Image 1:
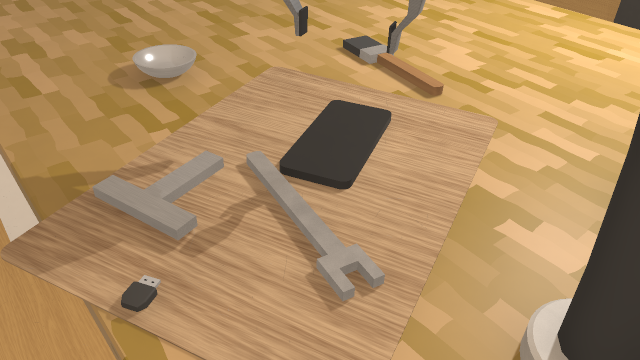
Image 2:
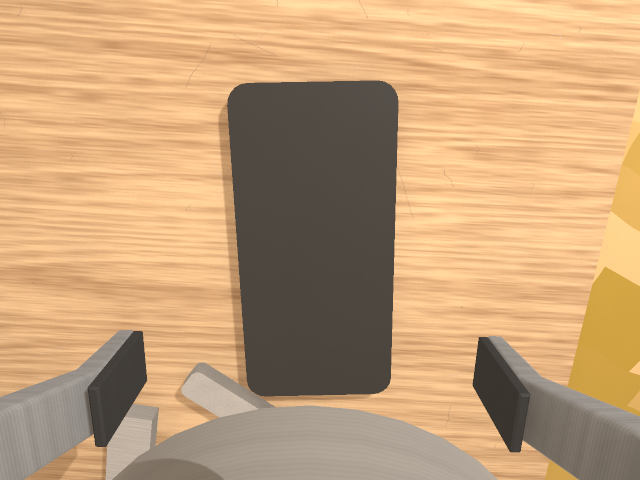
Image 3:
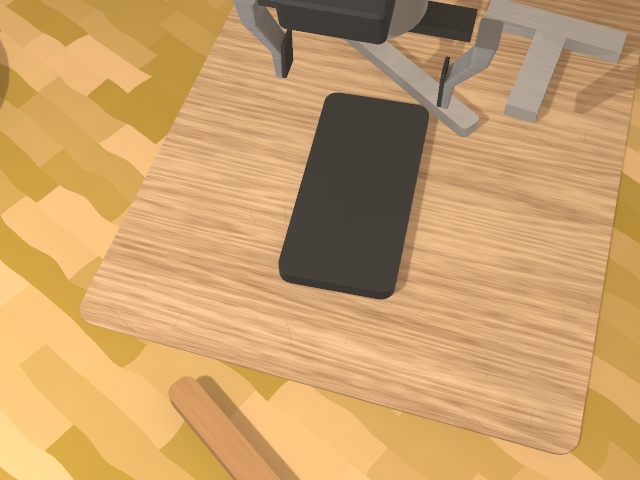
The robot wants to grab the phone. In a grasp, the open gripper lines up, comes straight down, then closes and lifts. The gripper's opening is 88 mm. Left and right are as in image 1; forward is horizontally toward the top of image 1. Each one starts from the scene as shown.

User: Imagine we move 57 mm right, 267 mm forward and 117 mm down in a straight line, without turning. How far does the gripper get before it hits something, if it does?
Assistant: About 253 mm

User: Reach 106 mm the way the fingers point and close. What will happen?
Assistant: It's held firmly, and lifts cleanly.

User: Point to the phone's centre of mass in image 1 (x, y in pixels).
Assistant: (339, 139)

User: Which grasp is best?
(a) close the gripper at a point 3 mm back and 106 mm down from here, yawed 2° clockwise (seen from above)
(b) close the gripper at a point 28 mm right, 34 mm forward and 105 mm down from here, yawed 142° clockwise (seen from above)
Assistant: (a)

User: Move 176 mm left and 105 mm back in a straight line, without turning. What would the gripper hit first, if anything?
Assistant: Nothing

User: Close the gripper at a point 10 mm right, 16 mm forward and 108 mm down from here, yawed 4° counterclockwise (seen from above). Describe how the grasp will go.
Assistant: It's held firmly, and lifts cleanly.

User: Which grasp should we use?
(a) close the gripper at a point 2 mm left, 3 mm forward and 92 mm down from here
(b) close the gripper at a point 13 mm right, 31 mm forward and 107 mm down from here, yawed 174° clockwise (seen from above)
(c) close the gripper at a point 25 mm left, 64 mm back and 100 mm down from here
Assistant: (b)

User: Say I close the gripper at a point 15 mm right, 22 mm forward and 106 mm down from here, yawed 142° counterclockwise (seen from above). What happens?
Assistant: A finger hits the phone on the way in.

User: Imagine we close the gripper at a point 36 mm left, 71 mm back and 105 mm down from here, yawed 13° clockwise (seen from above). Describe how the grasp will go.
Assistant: A finger hits the wrench on the way in.

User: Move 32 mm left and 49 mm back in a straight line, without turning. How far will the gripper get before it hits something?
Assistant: All the way
